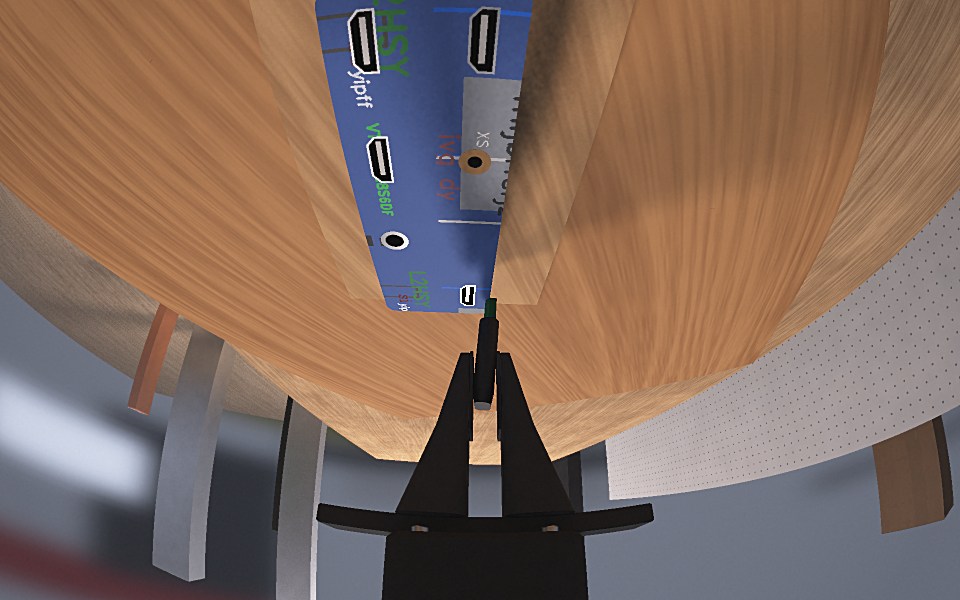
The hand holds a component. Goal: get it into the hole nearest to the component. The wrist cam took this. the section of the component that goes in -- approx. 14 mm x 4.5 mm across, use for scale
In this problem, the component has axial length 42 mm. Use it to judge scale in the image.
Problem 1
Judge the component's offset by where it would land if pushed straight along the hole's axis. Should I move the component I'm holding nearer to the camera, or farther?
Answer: I should move it nearer.

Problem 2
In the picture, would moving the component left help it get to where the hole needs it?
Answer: Yes

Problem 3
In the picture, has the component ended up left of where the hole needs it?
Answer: No

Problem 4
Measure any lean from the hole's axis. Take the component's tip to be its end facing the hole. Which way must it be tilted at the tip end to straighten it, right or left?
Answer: left

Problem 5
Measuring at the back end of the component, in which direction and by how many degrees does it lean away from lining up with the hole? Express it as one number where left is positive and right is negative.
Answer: +5°
